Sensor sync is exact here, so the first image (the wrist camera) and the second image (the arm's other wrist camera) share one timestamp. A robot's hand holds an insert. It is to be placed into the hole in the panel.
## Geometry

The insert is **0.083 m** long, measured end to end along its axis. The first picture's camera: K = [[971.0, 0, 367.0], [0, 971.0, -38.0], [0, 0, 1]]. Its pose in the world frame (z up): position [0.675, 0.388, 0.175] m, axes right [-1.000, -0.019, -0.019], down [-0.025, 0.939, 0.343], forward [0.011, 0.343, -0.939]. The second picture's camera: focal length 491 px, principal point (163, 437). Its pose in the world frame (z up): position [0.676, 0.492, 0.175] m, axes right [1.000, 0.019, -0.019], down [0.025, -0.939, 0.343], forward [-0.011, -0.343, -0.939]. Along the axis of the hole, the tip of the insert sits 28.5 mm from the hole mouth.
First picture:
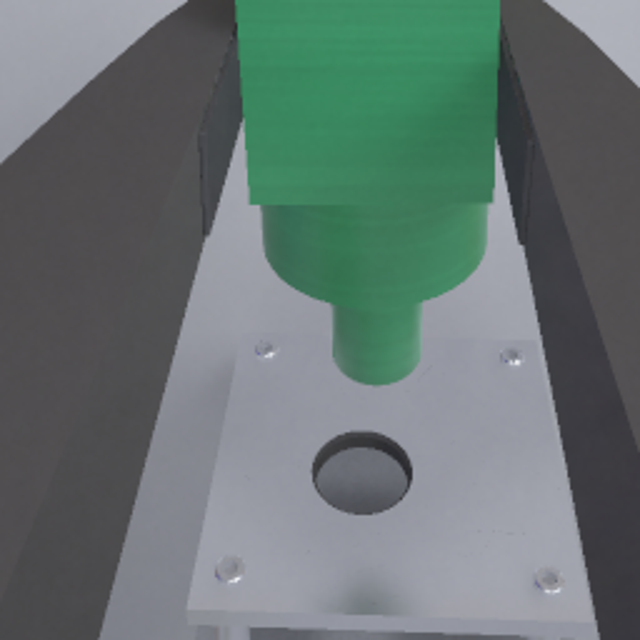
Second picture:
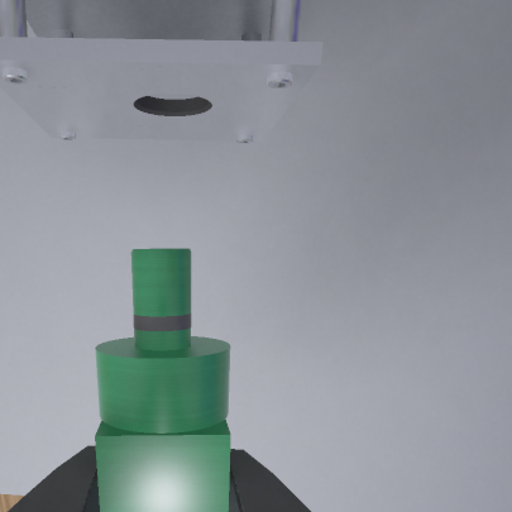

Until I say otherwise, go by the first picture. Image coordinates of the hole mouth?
(362, 470)
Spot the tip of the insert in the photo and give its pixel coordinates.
(377, 354)
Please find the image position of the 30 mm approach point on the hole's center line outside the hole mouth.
(365, 323)
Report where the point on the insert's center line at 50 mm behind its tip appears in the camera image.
(371, 53)
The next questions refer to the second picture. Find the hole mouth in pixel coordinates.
(172, 105)
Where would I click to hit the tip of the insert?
(161, 248)
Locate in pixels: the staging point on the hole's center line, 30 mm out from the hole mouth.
(169, 256)
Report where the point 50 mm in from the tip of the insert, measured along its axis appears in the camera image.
(164, 456)
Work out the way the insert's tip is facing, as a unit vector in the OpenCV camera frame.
[-0.02, -0.94, -0.35]
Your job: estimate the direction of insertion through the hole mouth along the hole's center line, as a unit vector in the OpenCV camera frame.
[0.02, -0.94, -0.34]
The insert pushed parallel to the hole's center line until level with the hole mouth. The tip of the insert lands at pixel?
(163, 98)
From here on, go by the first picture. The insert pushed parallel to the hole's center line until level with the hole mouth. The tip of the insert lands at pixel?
(373, 495)
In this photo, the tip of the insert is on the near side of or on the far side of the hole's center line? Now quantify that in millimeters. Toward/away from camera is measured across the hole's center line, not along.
Near side, 4.8 mm
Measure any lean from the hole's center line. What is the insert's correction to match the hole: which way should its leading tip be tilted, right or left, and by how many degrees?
Left, 2 degrees
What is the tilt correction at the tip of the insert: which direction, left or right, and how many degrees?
Left, 2°
